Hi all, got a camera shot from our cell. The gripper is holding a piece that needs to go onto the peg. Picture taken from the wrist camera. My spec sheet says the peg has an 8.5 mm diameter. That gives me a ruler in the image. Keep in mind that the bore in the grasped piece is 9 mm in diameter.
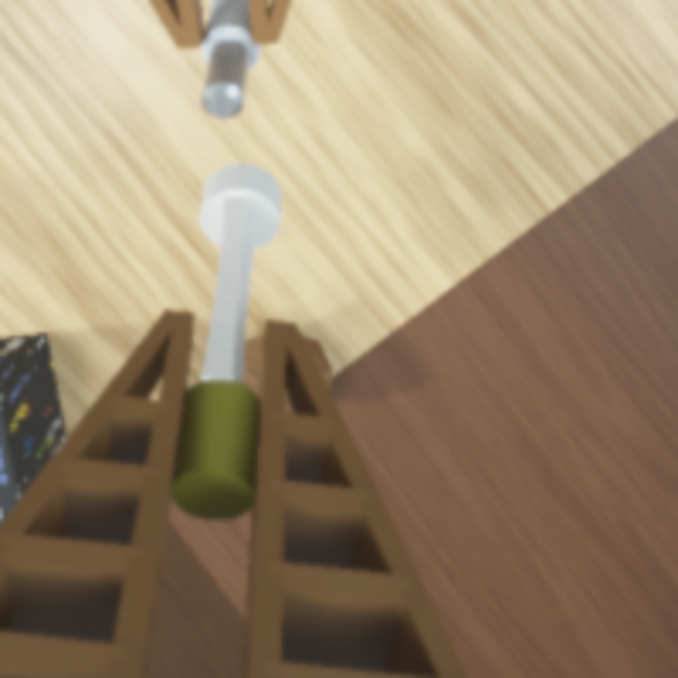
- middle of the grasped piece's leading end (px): (242, 193)
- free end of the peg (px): (221, 105)
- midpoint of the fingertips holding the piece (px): (229, 329)
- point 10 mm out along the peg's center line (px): (216, 137)
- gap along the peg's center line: 0.6 mm
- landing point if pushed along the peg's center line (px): (243, 191)
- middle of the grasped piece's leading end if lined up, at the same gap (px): (221, 107)
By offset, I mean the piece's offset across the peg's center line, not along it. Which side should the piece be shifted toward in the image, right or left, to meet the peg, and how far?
Left, 6.3 mm
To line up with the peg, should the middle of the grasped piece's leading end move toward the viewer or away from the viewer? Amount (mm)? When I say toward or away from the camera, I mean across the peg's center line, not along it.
toward, 20.5 mm
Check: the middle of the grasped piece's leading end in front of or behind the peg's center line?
behind
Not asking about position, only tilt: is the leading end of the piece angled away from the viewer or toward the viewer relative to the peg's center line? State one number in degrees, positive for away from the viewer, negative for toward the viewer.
1
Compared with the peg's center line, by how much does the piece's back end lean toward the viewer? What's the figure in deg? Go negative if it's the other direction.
1
